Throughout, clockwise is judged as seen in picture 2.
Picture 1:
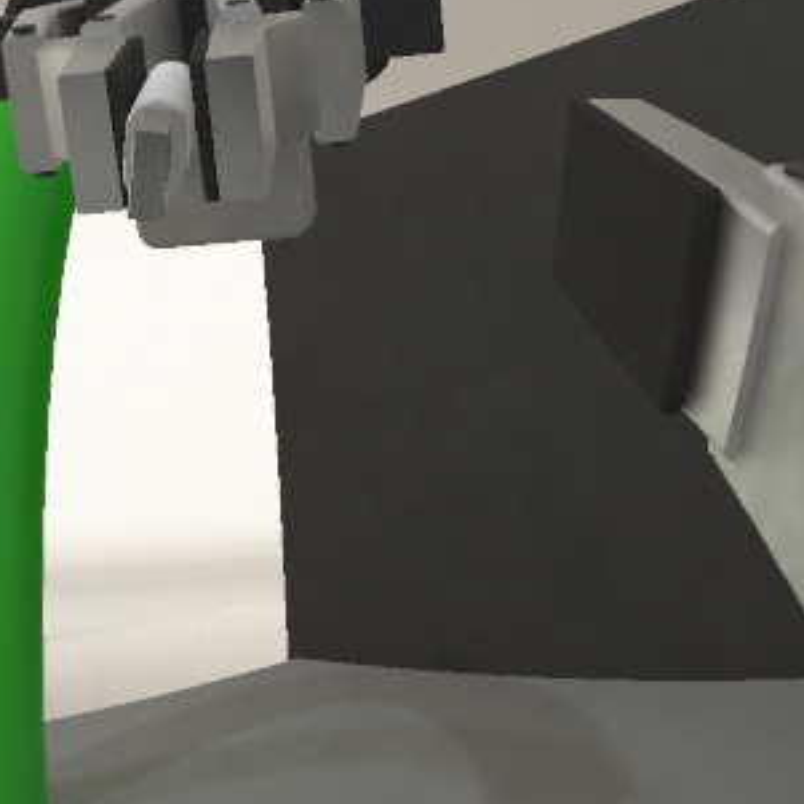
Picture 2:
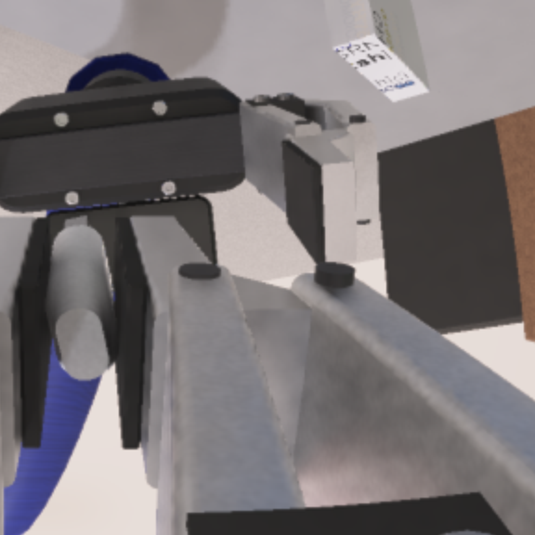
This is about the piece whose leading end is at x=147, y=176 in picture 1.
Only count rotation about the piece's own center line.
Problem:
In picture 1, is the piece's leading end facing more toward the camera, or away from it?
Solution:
toward

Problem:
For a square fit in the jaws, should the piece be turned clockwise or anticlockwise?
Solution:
clockwise

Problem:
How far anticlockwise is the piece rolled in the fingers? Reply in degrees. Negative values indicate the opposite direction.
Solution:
12.2

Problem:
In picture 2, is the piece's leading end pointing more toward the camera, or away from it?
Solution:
away
